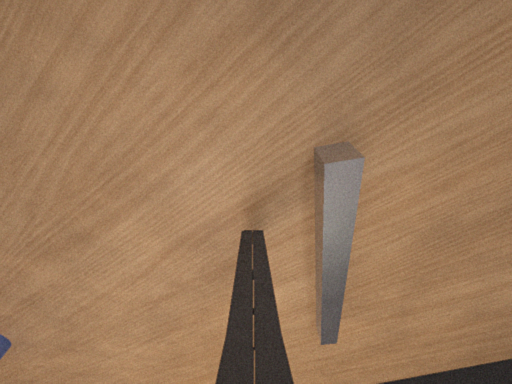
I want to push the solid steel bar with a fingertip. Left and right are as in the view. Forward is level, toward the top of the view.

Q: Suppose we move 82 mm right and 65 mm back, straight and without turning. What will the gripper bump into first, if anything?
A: The solid steel bar

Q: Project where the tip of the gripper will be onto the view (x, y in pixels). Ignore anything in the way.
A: (354, 291)

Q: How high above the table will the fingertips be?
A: 8 mm

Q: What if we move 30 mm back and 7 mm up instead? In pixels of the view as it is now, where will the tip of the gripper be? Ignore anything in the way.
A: (253, 276)

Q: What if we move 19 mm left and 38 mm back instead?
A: (226, 274)

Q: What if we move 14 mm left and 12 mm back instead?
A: (230, 250)
